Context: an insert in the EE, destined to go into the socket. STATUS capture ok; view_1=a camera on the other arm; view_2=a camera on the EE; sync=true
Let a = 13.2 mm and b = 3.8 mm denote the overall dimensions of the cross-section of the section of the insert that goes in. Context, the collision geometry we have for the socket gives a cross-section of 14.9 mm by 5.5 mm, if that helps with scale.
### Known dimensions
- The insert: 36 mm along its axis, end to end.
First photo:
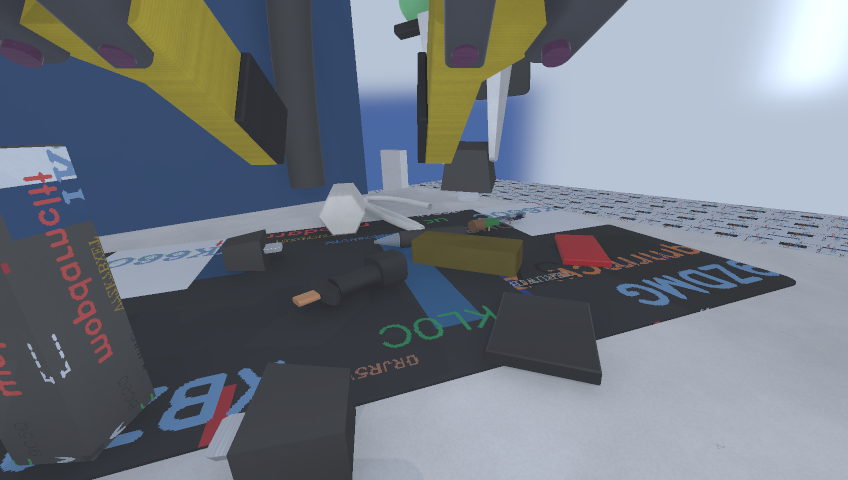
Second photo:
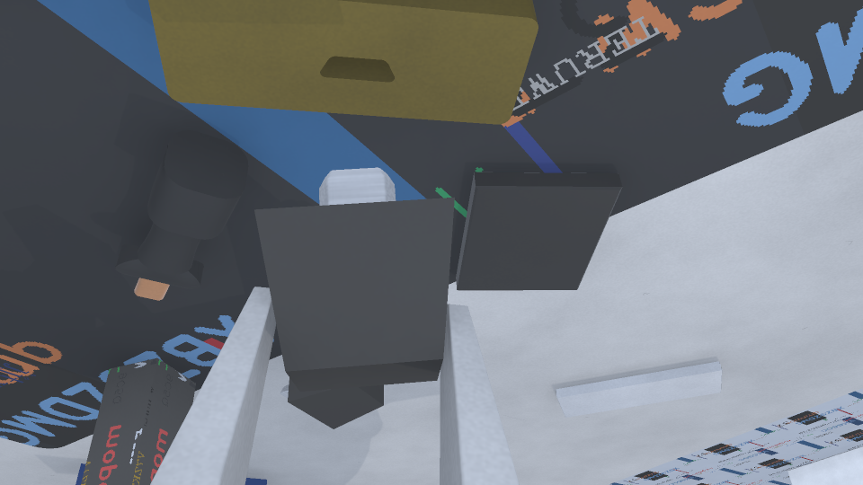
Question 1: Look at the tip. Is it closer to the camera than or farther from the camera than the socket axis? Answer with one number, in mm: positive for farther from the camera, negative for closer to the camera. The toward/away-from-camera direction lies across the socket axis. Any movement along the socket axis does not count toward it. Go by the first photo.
0.4
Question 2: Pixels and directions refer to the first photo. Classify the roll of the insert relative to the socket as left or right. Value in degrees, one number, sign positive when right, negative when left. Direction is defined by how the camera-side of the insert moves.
6
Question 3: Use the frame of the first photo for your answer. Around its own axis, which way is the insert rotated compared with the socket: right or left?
right
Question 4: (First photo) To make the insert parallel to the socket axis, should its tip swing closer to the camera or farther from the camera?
closer
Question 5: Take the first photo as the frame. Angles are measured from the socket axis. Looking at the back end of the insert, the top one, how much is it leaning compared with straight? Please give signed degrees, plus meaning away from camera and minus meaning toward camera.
-15°
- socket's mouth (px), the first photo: (468, 241)
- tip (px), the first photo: (468, 200)
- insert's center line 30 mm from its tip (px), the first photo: (469, 154)
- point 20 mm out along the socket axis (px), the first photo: (468, 212)
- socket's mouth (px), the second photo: (358, 69)
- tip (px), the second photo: (355, 173)
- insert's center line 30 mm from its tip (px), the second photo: (365, 341)
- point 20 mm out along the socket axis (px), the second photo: (356, 141)
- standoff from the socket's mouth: 28.1 mm
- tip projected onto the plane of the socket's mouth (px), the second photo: (358, 67)
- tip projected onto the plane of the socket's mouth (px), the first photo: (468, 241)
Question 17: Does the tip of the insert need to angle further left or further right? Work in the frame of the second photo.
Further right
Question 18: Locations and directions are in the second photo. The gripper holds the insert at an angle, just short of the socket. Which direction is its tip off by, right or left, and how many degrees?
Left, 4 degrees
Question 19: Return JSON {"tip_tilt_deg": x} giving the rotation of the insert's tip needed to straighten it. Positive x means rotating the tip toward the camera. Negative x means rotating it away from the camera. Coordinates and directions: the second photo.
{"tip_tilt_deg": -14}
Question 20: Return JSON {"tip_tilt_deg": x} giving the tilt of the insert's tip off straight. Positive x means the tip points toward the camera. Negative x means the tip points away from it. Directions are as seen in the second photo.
{"tip_tilt_deg": 14}
